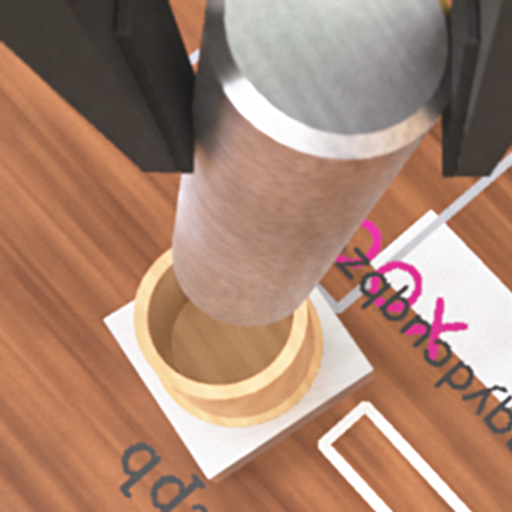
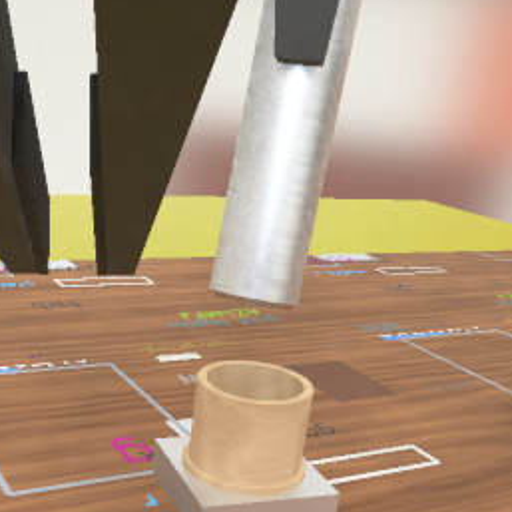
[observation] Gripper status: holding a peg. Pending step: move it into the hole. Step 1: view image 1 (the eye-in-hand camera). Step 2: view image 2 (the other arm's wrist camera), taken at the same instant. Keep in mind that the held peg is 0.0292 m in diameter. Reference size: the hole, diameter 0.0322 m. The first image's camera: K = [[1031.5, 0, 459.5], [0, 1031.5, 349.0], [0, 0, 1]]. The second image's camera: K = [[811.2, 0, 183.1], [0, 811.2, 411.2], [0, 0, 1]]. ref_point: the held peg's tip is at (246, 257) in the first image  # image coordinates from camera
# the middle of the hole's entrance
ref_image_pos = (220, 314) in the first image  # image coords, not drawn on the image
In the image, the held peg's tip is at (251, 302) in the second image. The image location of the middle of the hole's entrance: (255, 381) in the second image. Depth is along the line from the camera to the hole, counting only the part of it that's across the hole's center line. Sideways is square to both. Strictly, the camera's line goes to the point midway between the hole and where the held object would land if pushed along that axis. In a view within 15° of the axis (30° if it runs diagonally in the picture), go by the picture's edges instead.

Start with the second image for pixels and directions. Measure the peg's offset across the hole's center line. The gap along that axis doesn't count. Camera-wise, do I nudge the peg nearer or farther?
nearer
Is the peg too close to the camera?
No.
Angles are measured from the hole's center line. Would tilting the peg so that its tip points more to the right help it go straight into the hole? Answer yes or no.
yes
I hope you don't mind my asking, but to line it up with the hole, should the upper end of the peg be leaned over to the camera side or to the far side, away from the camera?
Camera side
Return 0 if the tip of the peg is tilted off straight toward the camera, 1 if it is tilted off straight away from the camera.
0
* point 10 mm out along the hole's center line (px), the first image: (213, 302)
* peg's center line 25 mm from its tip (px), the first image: (261, 221)
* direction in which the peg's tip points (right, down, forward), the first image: [-0.30, 0.17, 0.94]
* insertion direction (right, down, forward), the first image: [-0.08, 0.21, 0.97]
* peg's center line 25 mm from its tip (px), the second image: (267, 225)
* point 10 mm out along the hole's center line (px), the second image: (259, 352)
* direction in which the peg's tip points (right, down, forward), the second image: [-0.18, 0.96, 0.19]
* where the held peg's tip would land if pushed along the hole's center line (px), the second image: (242, 370)
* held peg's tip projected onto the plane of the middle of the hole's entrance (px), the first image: (259, 289)
